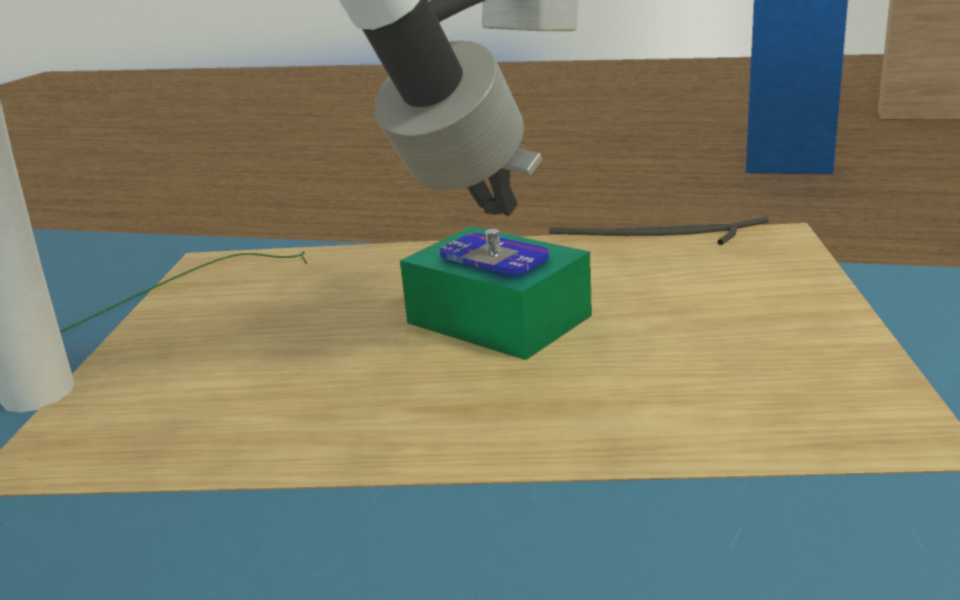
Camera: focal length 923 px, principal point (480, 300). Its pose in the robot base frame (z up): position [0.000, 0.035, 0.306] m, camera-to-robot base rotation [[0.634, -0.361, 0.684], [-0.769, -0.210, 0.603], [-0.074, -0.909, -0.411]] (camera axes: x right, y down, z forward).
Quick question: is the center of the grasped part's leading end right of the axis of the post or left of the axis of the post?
Right
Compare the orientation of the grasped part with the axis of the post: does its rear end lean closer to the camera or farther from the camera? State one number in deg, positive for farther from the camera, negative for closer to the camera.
0
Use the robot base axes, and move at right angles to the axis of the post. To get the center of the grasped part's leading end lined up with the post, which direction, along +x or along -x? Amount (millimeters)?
3 mm -x
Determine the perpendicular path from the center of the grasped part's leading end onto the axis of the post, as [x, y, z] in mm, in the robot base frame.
[-3.5, 2.3, 0.0]
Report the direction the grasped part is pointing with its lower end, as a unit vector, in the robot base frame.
[0.00, 0.00, -1.00]
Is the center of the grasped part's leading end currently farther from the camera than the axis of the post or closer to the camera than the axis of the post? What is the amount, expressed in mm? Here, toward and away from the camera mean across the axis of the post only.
1 mm farther
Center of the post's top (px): (492, 231)
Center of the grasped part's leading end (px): (496, 210)
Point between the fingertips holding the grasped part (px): (498, 205)
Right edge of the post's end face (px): (498, 230)
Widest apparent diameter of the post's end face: 13 px
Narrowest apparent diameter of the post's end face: 5 px
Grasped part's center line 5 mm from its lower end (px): (495, 204)
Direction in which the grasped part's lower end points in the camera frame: [0.07, 0.91, 0.41]
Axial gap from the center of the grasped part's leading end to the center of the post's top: 15 mm
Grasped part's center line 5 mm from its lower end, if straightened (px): (495, 204)
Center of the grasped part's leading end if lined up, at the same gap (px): (490, 211)
